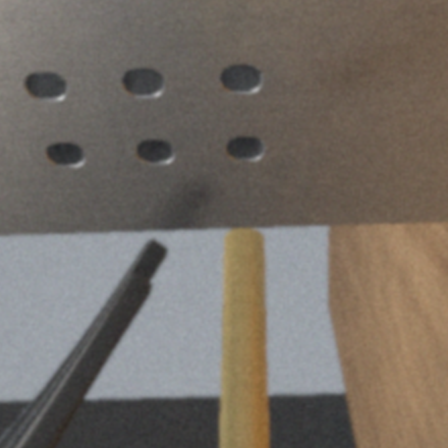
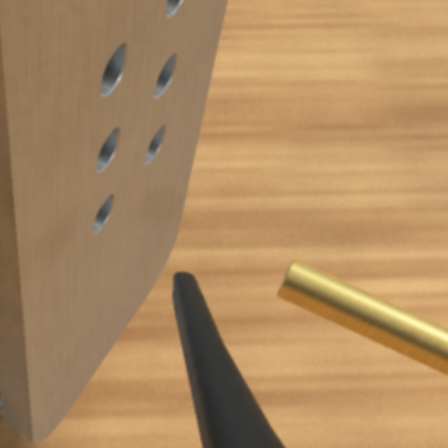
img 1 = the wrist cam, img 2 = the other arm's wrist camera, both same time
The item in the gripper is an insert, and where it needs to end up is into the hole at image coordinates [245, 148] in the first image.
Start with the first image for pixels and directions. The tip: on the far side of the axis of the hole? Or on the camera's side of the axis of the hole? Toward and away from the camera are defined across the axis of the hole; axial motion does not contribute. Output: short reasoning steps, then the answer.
The first image: tip at [244, 239], hole at [245, 148]
The second image: tip at [284, 277], hole at [103, 214]
Let g be the gap along the axis, d the offset away from the first image's camera, and s the offset to the right in the first image
s ≈ -0.1 mm
In the first image it looks 15.5 mm out along the axis: 0.67 g + 0.74 d = 15.5
In the second image it looks 29.8 mm out along the axis: 0.97 g - 0.12 d + 0.21 s = 29.8
Solving: g = 30.0 mm, d = -6.2 mm
So: Camera's side
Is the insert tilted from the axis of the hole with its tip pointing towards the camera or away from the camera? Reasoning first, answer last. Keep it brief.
If it were straight, the insert would be seen about 48° from end-on
It's seen about 42° from end-on
Its rear end leans 48 - 42 = 6° towards the camera, so its tip points away from the camera
So: Away
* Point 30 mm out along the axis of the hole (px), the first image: [244, 262]
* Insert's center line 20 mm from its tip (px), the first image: [244, 321]
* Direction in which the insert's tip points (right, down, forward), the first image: [0.00, -0.83, 0.56]
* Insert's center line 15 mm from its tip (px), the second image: [374, 318]
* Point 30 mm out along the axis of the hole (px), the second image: [266, 306]
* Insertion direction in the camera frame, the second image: [-0.84, -0.48, 0.26]
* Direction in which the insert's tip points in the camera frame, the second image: [-0.88, -0.42, 0.22]
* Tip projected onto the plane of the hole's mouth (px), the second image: [123, 188]
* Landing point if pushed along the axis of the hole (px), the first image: [244, 124]
